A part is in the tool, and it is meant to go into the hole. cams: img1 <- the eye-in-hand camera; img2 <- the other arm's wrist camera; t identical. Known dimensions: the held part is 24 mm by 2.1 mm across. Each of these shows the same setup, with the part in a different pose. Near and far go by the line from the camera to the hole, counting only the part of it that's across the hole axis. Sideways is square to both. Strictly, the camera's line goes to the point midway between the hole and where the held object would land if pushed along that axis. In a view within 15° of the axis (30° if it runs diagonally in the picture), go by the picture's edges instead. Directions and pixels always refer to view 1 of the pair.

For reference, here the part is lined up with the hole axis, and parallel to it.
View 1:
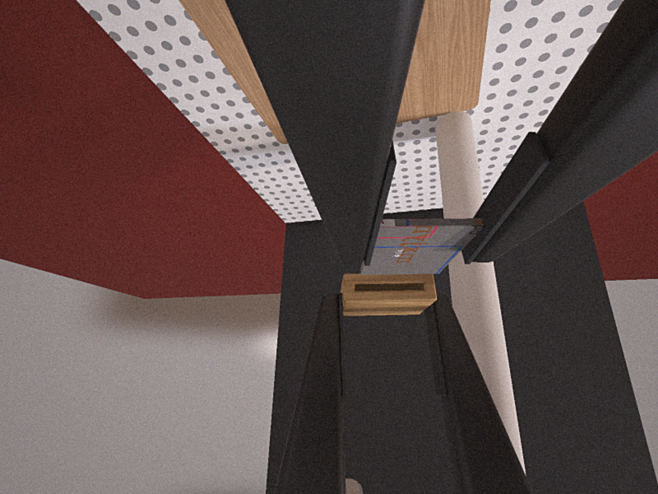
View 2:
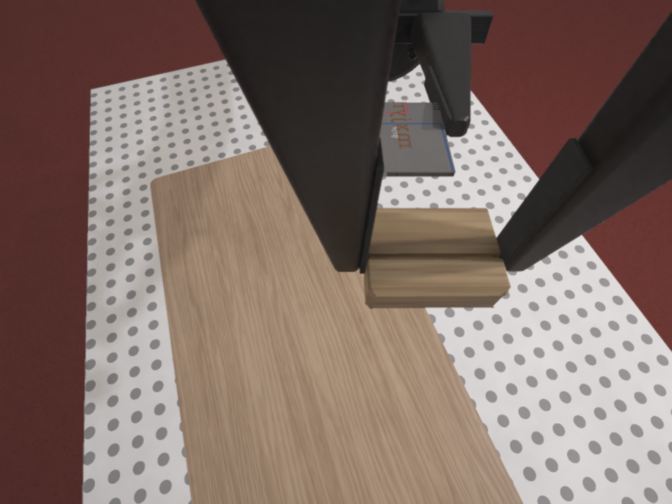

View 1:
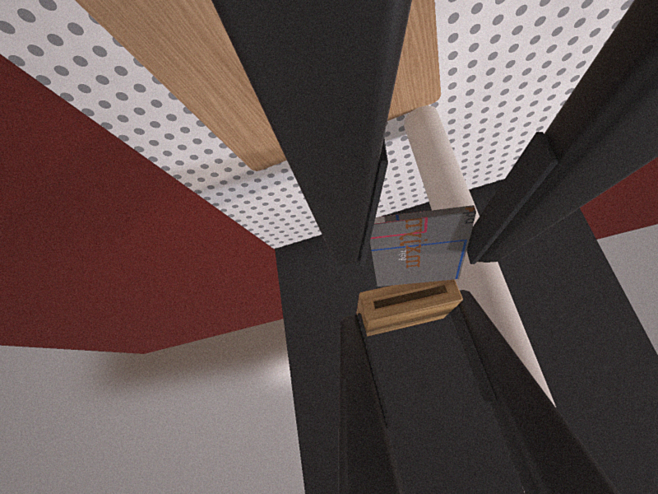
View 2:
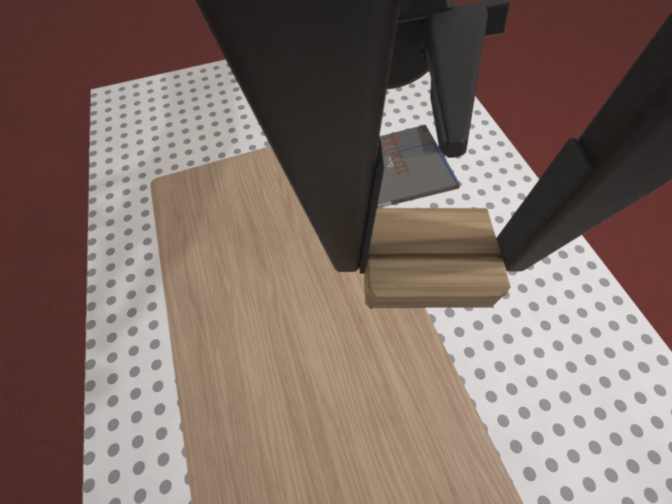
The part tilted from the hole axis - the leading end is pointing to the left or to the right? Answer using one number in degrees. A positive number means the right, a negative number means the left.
12
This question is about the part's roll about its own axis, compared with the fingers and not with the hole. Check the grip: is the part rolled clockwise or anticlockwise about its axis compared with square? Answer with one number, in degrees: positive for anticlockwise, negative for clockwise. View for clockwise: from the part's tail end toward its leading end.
-1
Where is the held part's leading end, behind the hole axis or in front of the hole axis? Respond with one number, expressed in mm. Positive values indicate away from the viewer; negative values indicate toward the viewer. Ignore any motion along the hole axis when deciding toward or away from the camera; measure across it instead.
2
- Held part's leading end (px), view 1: (416, 280)
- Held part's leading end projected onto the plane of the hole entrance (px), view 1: (411, 290)
